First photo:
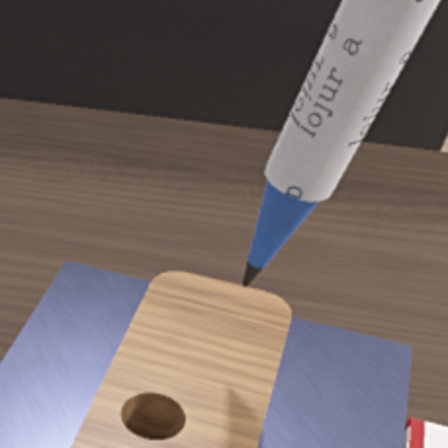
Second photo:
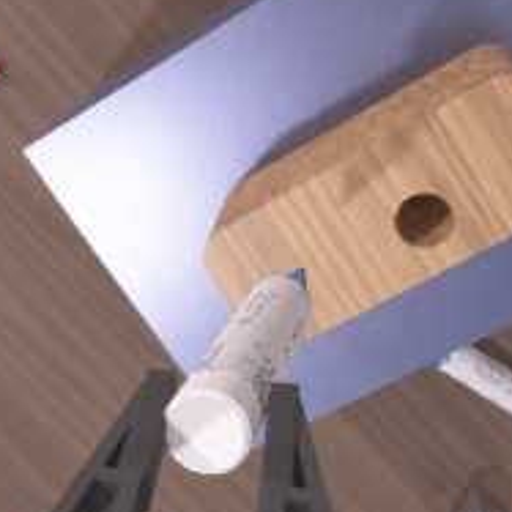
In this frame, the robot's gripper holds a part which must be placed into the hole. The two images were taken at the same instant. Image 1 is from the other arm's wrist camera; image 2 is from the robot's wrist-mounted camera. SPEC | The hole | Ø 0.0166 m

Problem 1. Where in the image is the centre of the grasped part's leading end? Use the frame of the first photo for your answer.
(244, 285)
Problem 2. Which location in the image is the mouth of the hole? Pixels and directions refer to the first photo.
(153, 415)
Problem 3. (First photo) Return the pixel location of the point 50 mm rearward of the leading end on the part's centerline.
(341, 94)
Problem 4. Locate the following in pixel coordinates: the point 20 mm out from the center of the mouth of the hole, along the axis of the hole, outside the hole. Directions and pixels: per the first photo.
(164, 357)
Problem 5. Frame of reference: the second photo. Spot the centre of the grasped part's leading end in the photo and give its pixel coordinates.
(302, 270)
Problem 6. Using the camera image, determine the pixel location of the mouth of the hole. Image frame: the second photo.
(424, 221)
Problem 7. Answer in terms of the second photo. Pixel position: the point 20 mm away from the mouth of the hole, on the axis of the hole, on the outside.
(427, 249)
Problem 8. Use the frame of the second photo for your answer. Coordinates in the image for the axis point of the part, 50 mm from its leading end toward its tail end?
(262, 337)
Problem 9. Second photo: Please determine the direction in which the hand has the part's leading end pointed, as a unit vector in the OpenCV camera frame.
[0.20, -0.19, 0.96]
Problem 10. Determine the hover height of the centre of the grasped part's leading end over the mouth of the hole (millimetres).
23 mm
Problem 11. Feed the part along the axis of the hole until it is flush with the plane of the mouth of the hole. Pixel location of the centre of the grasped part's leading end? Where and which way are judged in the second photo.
(308, 236)
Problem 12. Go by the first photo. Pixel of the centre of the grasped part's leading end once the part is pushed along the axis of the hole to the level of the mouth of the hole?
(226, 352)
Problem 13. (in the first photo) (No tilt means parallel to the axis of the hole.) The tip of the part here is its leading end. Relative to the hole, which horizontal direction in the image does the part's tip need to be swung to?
Right
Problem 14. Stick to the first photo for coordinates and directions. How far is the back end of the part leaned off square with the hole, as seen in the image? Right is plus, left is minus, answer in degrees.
10°
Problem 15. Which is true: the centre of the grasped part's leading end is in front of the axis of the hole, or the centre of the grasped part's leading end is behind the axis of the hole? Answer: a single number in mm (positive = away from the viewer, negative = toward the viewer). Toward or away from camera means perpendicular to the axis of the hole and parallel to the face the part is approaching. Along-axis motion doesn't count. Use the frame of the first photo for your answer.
29
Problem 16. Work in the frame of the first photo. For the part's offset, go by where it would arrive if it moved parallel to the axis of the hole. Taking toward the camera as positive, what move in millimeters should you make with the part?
29 mm
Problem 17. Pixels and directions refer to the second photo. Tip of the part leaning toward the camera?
No
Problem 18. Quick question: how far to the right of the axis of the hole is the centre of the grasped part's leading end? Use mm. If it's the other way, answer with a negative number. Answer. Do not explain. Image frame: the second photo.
-32
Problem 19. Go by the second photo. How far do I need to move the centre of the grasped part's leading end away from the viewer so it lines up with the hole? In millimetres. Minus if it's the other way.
-6
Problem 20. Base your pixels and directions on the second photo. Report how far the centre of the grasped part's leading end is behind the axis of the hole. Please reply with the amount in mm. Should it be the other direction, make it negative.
6
